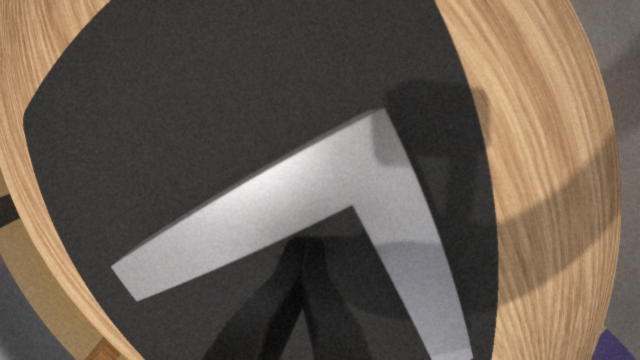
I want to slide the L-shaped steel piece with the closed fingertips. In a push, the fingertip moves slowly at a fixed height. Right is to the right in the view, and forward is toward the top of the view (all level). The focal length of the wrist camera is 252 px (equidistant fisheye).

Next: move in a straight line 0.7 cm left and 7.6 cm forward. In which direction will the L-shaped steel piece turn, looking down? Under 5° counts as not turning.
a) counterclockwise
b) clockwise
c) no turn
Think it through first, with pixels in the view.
The push goes from [306, 257] to [288, 105].
In the view, it goes mostly up.
The center of mass is at [328, 260]. Projected to the push's height, it's at [328, 247].
The push's line passes left of the center of mass.
Pushing up, left of the center of mass, turns it clockwise.
Answer: b

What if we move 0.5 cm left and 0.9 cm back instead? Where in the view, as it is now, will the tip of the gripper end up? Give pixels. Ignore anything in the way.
[297, 271]
